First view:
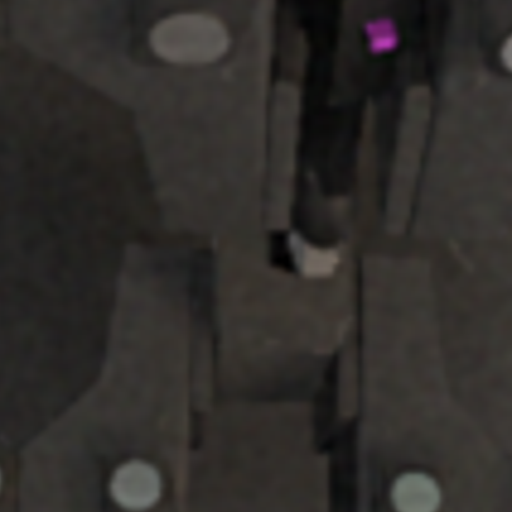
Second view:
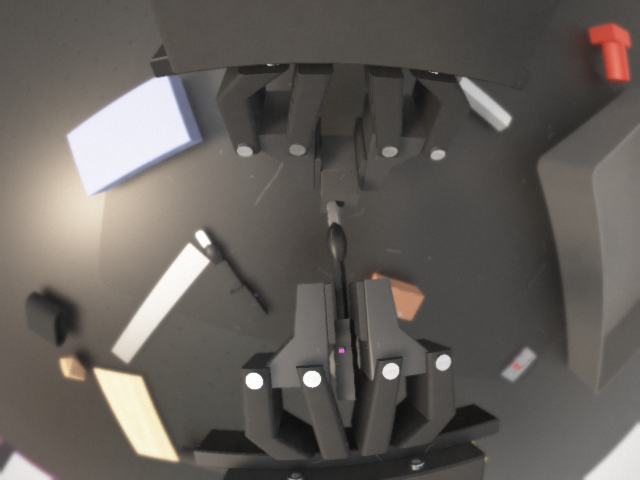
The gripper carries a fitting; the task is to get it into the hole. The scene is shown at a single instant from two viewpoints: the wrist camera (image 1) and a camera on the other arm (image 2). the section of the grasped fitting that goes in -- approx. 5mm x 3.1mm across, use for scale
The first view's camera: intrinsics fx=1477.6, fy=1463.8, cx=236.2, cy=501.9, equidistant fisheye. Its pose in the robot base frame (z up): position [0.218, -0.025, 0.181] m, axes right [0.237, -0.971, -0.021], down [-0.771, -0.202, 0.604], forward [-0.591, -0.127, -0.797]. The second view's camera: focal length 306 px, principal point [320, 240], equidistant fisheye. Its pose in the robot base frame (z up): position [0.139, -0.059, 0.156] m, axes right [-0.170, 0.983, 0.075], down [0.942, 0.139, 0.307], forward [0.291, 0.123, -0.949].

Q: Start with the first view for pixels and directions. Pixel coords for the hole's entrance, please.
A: [285, 248]
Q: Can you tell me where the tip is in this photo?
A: [309, 260]
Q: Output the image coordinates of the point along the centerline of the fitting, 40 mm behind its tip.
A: [344, 22]
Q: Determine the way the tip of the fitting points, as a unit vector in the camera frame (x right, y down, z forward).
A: [-0.02, 0.27, 0.96]
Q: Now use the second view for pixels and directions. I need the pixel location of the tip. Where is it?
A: [332, 203]
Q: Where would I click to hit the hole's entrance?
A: [339, 204]
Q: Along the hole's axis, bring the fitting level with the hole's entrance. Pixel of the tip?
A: [332, 202]
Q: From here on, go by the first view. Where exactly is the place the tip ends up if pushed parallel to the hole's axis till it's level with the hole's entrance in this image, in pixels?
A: [308, 261]
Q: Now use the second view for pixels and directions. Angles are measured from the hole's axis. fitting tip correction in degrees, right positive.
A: 4
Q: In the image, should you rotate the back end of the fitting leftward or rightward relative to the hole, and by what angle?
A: Leftward, 4°
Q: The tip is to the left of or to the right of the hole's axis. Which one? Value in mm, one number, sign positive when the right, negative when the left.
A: -2
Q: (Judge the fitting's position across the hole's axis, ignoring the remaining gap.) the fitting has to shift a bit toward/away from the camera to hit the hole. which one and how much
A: away, 1 mm
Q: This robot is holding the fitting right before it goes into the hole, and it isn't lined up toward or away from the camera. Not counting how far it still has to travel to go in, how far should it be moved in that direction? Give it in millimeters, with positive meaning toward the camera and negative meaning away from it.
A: -1 mm
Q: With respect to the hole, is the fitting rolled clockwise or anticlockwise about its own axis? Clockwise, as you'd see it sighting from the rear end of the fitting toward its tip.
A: anticlockwise
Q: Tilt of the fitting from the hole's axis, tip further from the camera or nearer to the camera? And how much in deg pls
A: nearer, 1°
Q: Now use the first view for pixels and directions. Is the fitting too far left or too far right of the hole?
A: right
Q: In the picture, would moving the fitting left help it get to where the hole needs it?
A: Yes
